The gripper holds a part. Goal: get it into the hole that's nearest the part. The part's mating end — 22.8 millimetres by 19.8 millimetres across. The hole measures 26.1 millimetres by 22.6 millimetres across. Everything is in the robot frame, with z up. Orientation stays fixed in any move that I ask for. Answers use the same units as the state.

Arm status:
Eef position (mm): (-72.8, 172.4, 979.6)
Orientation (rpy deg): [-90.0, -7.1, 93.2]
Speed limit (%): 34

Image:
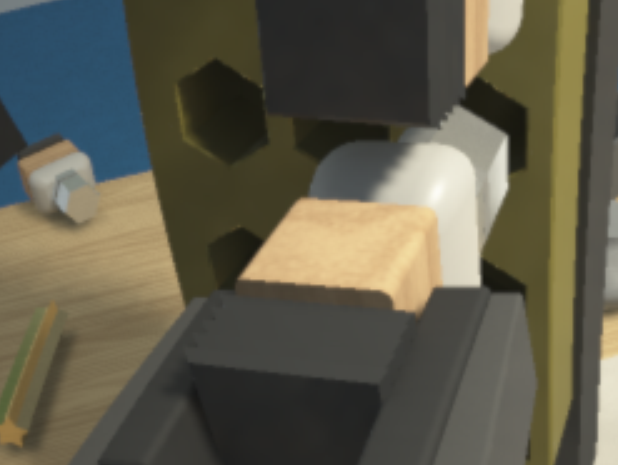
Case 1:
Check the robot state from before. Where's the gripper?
(-72.8, 172.4, 979.6)

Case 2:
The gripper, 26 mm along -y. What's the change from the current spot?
(0.0, -26.0, 0.0)
